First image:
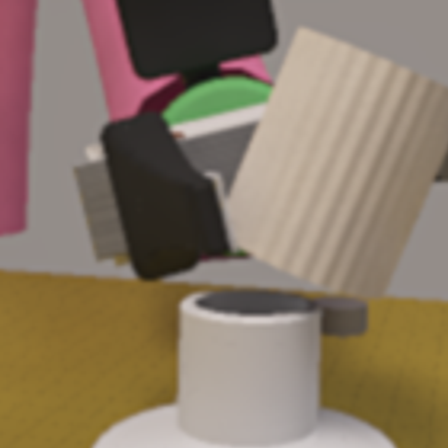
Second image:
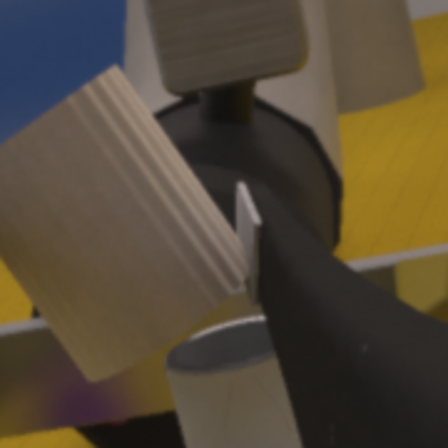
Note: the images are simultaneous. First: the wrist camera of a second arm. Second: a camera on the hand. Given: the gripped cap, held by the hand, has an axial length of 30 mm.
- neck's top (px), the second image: (236, 342)
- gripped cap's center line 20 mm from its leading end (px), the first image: (355, 130)
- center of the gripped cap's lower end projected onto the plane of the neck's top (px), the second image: (182, 362)
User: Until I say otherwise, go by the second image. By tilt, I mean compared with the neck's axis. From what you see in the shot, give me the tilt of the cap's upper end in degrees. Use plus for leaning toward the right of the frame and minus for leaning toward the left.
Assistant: -20°
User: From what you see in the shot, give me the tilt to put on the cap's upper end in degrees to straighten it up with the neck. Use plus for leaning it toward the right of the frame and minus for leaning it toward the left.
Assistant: 20°
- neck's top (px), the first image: (251, 303)
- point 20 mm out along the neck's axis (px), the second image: (197, 196)
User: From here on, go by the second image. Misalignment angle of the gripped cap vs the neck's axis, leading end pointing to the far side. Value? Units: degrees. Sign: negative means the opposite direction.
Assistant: -6
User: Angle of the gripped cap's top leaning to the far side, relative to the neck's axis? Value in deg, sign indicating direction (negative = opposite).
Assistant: +6
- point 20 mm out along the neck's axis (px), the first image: (255, 160)
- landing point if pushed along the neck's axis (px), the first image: (299, 298)
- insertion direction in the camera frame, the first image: [-0.03, 1.00, 0.04]
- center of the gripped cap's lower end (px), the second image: (170, 320)
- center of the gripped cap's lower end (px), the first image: (301, 258)
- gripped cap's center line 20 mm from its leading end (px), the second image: (79, 192)
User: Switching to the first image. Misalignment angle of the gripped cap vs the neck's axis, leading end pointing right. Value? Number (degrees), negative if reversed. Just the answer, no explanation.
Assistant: -21
